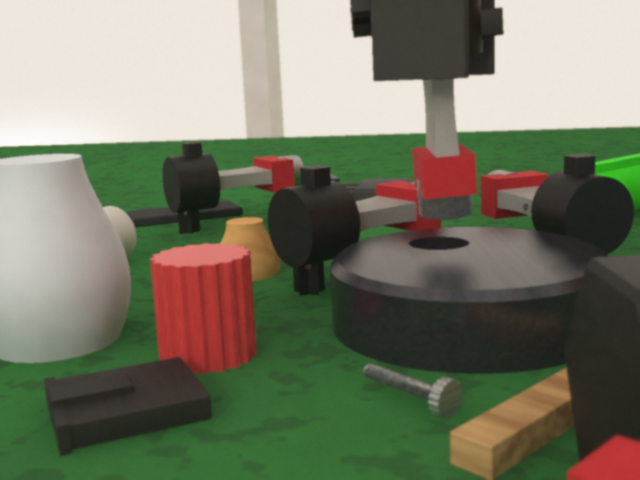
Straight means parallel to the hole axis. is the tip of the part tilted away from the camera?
yes
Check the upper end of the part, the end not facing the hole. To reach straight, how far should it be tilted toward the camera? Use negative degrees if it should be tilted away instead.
-2.7°
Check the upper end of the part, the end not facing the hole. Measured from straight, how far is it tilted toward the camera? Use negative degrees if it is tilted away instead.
2.7°
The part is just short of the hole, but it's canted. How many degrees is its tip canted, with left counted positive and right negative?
-2.8°
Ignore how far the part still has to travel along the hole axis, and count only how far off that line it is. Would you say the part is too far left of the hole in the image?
No
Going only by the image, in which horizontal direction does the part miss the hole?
Rightward
